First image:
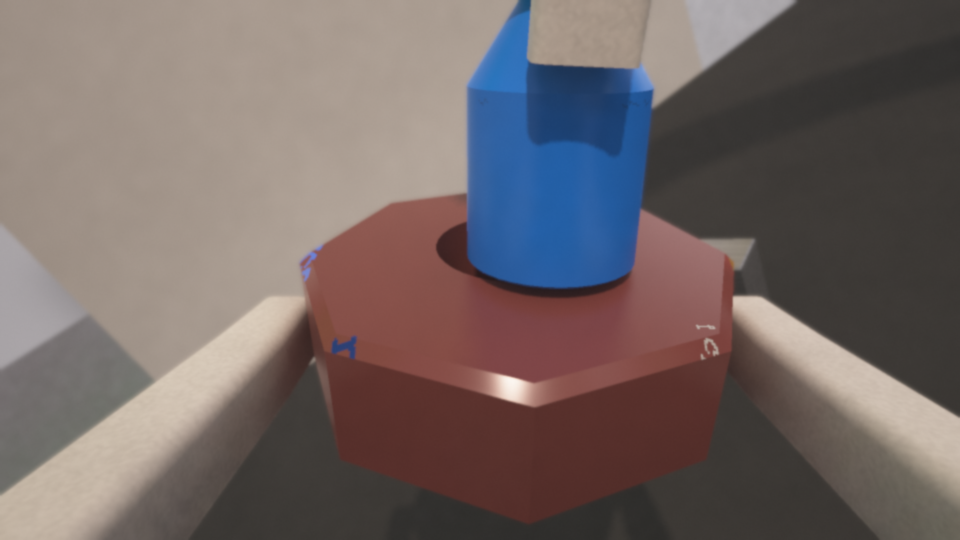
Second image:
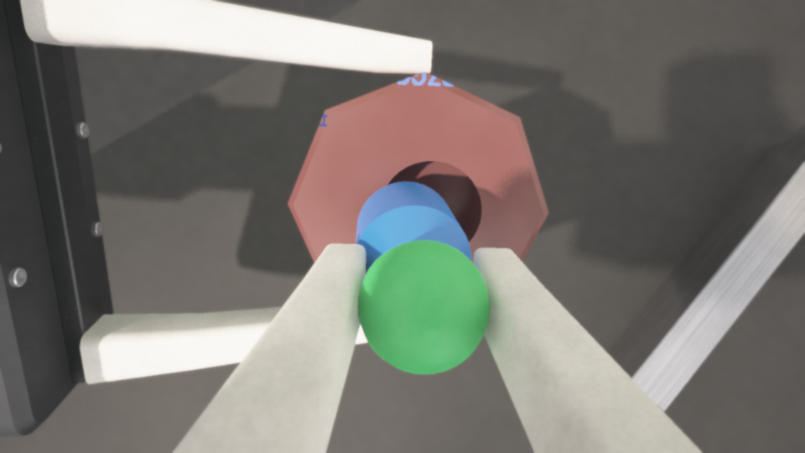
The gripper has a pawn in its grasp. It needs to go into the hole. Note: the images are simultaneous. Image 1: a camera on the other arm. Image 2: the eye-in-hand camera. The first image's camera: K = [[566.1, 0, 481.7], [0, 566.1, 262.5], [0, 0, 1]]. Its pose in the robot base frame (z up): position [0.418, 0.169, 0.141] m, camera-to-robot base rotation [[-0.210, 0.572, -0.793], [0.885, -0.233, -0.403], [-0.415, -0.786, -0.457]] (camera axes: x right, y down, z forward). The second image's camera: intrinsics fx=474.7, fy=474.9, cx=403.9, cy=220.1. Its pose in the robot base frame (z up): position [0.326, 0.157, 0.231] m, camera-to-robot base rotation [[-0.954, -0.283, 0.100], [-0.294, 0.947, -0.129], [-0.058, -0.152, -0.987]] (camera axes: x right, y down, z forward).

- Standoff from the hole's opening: 1.1 mm
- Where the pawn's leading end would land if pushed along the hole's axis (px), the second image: (405,226)
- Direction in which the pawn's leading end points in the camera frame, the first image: [0.00, 0.93, 0.37]
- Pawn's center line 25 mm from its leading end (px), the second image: (412,258)
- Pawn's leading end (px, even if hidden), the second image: (405,228)
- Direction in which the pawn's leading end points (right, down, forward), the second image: [-0.07, -0.28, 0.96]

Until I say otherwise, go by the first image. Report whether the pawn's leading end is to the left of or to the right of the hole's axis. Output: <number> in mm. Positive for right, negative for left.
5.6

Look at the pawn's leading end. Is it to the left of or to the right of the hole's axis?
Right
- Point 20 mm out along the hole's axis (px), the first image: (521,135)

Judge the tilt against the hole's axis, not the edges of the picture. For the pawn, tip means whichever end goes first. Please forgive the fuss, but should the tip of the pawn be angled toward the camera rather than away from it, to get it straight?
No

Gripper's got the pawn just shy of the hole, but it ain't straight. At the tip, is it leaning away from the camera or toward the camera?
Toward
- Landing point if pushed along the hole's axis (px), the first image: (549,262)
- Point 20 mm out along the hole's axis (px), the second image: (434,232)
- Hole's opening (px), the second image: (430,211)
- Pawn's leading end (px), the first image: (549,256)

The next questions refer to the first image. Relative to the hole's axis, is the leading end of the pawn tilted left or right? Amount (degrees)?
0°
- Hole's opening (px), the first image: (518,244)
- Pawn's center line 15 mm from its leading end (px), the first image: (554,168)

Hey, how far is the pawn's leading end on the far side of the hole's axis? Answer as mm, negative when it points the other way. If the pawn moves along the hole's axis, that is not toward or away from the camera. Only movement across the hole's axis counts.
-6.8

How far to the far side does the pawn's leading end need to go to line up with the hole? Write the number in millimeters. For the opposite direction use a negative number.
6.8

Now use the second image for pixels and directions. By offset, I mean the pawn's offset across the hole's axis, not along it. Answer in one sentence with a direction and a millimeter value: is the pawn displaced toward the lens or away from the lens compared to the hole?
It is displaced 4.0 mm away from the lens.

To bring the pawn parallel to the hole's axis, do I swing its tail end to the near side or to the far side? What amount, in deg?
1° to the near side

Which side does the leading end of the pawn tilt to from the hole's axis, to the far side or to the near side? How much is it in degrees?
1° to the near side
